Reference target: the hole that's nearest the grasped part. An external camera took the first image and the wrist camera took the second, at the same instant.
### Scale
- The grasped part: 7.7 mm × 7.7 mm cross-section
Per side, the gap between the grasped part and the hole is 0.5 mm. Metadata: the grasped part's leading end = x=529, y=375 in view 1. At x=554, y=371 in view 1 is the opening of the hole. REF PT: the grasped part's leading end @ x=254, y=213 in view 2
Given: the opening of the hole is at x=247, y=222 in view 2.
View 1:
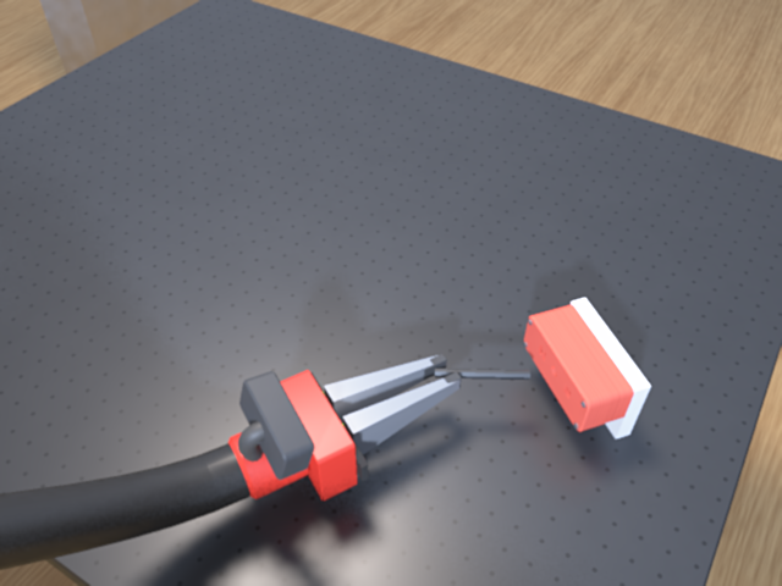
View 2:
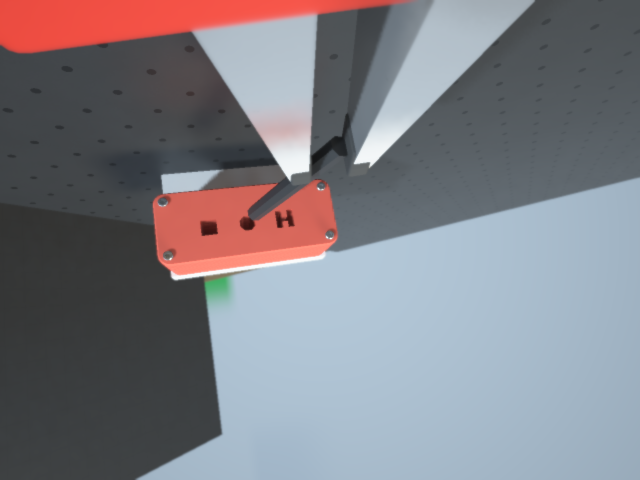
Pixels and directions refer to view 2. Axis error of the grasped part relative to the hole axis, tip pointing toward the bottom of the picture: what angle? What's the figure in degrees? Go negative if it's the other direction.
+4
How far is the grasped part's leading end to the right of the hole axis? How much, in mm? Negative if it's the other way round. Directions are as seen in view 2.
+3.3
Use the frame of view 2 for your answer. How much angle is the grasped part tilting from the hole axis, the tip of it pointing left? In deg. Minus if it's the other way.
+21
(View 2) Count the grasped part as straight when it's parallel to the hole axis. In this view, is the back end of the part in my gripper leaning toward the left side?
No
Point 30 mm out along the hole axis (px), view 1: x=522, y=381
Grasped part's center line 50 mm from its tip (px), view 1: x=469, y=373
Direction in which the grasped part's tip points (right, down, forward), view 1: [1.00, 0.02, -0.02]
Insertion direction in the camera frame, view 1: [0.94, -0.24, 0.23]
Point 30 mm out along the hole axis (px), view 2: x=248, y=207
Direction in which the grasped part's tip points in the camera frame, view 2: [-0.53, 0.25, 0.81]
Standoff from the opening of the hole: 22.0 mm
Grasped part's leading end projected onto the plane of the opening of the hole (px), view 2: x=253, y=224
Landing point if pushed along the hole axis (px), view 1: x=552, y=368
